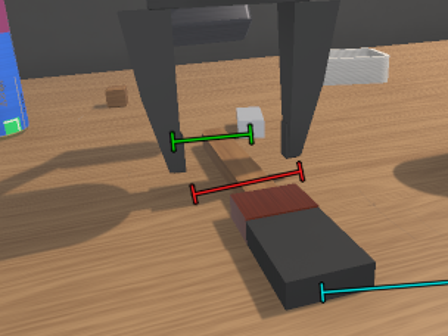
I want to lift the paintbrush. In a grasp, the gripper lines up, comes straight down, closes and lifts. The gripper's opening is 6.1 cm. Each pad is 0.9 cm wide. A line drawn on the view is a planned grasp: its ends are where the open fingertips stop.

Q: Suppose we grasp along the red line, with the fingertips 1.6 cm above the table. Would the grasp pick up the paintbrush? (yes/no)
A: no
